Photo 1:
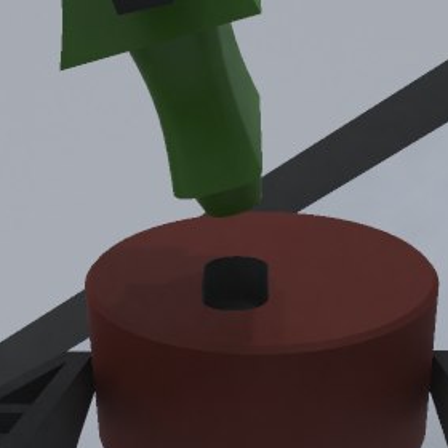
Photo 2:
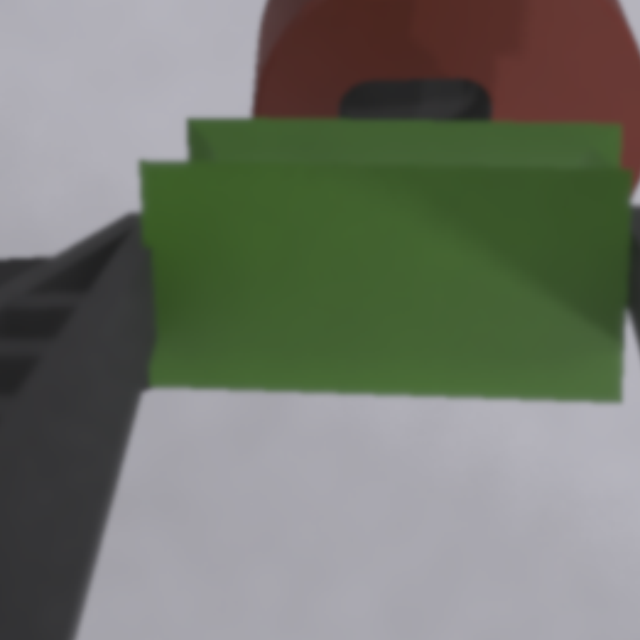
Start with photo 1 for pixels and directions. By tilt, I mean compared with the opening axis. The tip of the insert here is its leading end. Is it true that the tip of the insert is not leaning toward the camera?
Yes
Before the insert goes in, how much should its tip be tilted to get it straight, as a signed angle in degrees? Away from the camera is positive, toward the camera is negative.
-7°
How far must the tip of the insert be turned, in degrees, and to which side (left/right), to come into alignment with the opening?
15 degrees, left
